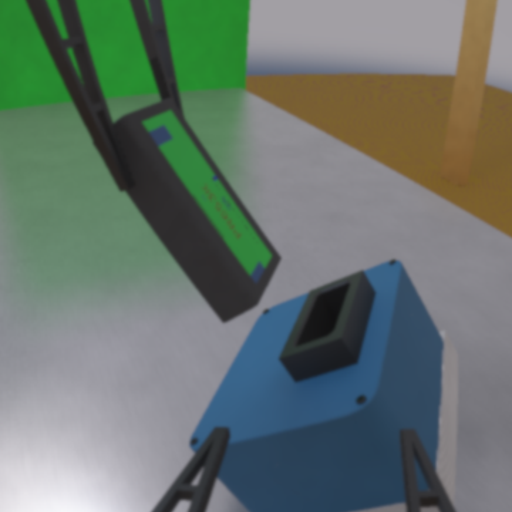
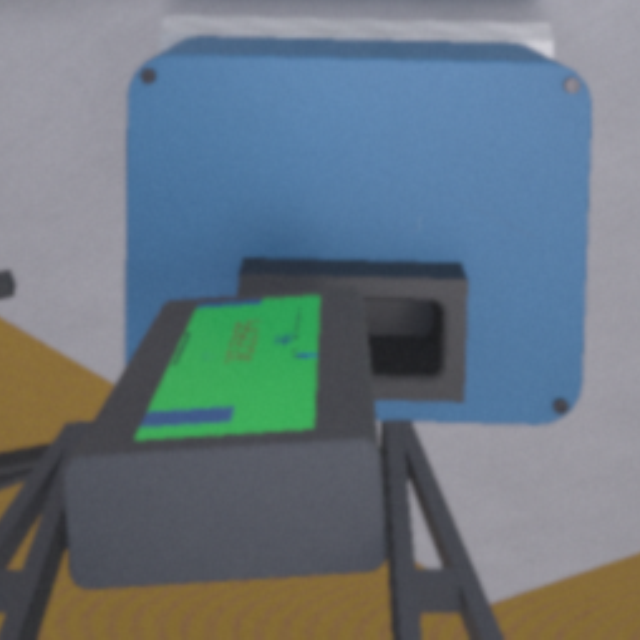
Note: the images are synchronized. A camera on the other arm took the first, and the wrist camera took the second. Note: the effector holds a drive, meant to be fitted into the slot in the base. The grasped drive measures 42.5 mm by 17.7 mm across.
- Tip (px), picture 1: (254,288)
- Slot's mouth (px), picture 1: (323,311)
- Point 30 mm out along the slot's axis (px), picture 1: (288,254)
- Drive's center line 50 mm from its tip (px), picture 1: (179,184)
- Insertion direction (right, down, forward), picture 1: [0.47, 0.83, 0.29]
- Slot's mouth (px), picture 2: (351,338)
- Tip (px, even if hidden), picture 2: (263,335)
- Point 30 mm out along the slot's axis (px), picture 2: (353,392)
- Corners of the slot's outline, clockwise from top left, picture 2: (260,297), (444,302), (442,379), (259,374)
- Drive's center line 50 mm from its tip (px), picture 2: (243,426)
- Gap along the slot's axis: 2.86 cm
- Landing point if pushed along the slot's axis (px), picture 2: (272,291)
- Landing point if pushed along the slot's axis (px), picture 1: (291,344)

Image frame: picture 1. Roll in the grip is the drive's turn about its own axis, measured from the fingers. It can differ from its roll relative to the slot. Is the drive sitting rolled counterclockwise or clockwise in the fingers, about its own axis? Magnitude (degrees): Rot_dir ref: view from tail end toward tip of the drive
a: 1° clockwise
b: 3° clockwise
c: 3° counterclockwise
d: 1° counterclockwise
c

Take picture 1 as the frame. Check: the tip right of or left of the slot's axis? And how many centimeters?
Left, 1.90 cm

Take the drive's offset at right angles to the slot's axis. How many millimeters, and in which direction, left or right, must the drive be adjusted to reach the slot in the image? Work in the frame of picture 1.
19.0 mm, right

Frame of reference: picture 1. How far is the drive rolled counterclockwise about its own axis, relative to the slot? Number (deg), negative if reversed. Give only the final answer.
5

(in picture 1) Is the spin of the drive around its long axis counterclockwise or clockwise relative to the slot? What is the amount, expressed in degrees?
Counterclockwise, 5°

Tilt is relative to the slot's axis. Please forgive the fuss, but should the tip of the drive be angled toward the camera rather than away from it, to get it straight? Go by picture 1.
No

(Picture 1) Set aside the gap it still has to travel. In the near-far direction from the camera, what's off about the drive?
It's too near the camera.

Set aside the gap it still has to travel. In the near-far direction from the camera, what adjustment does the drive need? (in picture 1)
Move it farther from the camera.

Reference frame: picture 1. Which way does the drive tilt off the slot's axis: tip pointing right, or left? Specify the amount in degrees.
Right, 4°

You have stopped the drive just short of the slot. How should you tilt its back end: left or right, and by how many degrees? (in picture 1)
Right, 4°

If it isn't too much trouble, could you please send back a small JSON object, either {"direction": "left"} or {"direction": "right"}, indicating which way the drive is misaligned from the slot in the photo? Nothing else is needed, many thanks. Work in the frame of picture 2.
{"direction": "left"}
